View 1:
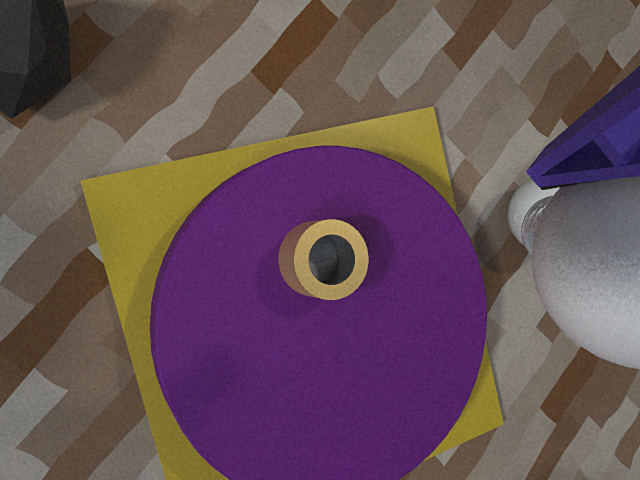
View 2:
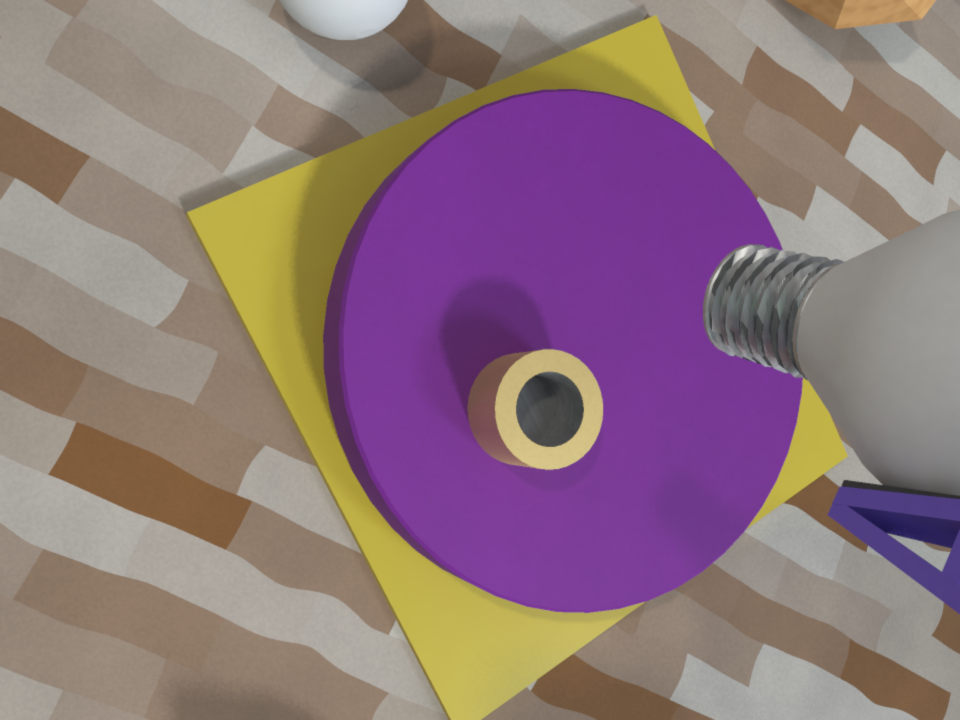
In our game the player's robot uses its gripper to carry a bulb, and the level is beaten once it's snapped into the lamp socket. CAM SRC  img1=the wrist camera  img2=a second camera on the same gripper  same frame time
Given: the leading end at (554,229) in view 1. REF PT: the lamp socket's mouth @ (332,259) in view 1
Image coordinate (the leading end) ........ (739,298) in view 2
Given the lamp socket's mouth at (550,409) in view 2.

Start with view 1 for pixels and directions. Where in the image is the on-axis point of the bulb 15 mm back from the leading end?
(591,240)
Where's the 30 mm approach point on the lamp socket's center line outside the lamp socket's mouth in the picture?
(378,262)
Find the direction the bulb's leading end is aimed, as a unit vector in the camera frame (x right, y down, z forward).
[-0.03, -0.16, 0.99]
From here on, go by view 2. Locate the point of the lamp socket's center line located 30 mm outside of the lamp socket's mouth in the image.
(628,409)
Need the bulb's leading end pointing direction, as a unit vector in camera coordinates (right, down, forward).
[-0.55, -0.26, 0.79]
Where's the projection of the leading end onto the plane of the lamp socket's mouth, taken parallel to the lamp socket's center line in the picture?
(500,339)
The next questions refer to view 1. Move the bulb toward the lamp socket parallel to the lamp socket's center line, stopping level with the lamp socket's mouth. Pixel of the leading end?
(379,235)
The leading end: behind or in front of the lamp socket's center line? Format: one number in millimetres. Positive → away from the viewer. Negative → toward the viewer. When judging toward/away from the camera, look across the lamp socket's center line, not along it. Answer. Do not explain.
+16
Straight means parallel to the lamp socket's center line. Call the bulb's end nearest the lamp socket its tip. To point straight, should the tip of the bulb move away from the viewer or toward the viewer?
toward
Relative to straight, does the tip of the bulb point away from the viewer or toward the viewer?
away
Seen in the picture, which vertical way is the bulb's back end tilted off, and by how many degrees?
Down, 8.9°
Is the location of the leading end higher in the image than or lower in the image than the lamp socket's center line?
Higher
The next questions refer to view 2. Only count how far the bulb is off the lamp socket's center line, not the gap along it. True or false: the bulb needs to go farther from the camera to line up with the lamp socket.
True
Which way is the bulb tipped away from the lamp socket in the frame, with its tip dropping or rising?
rising
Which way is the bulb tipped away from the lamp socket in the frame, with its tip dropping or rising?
rising
